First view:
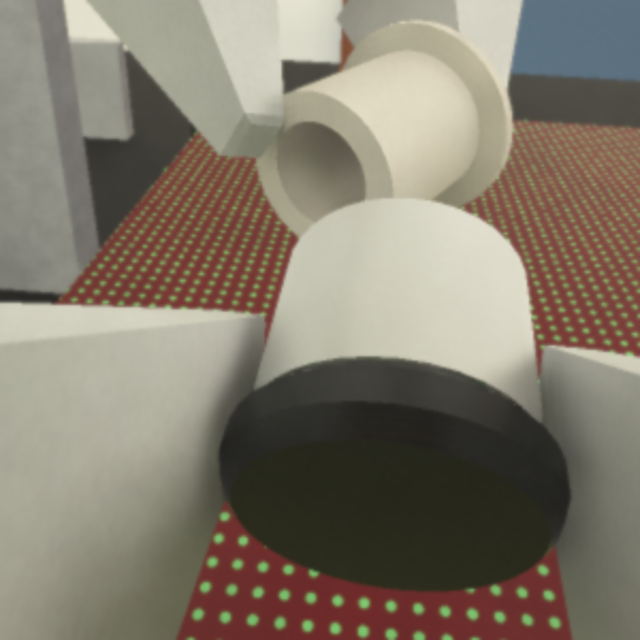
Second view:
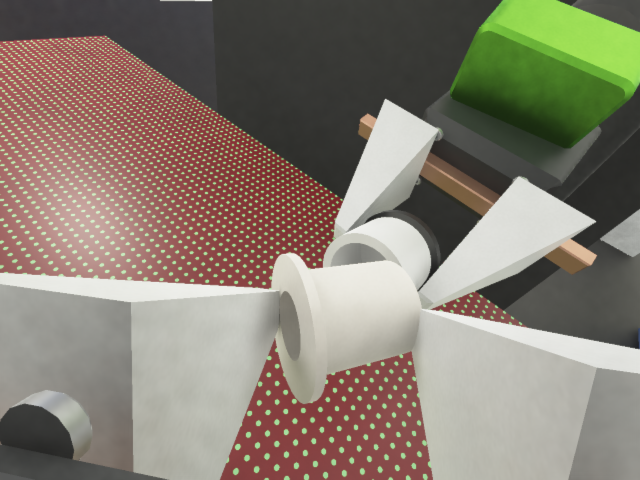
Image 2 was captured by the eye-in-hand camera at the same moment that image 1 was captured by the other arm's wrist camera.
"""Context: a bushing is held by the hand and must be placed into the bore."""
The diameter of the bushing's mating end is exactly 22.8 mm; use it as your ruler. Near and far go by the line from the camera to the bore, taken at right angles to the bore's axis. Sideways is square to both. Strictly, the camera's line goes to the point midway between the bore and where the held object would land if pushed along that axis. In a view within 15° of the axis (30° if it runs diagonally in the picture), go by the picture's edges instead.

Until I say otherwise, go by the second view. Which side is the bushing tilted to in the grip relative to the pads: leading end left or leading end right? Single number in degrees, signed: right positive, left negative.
59
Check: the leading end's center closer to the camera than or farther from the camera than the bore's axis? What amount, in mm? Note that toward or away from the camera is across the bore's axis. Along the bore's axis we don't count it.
10 mm closer
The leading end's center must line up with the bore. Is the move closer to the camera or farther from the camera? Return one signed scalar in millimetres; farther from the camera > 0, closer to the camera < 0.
10
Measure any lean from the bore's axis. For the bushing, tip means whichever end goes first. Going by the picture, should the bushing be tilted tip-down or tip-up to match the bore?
tip-up
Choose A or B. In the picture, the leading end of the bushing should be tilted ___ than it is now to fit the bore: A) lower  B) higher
B
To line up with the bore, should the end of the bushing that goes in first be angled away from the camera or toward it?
away
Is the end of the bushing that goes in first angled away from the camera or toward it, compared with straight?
toward
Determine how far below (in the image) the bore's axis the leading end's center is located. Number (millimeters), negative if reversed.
11
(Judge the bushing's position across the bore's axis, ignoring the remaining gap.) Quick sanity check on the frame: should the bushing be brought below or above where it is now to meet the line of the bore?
Above
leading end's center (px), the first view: [319, 175]
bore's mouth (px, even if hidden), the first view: [404, 289]
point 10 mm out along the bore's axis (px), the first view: [409, 234]
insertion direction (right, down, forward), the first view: [-0.14, 0.62, -0.77]
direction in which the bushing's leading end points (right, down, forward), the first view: [-0.59, 0.37, -0.72]
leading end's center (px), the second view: [390, 305]
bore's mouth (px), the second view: [360, 278]
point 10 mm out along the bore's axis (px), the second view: [343, 291]
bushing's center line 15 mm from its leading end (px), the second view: [336, 316]
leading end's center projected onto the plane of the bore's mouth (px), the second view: [407, 288]
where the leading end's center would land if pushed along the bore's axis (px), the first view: [303, 232]
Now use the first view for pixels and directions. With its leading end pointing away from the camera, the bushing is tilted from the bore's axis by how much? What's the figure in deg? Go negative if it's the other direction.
-7
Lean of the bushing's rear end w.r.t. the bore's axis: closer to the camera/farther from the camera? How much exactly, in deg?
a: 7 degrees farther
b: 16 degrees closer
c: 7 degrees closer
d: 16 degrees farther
a
